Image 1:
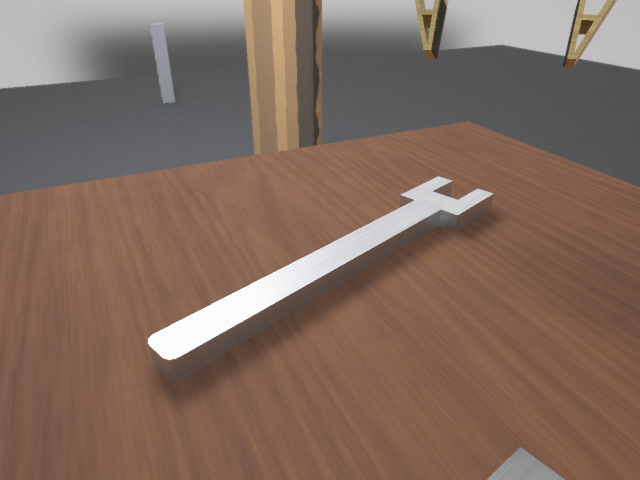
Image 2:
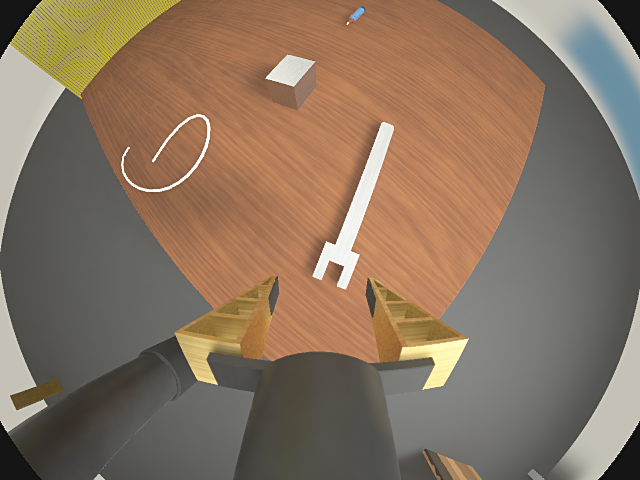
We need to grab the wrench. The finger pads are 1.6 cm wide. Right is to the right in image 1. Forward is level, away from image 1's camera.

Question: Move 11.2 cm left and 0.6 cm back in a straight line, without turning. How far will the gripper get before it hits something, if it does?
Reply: All the way
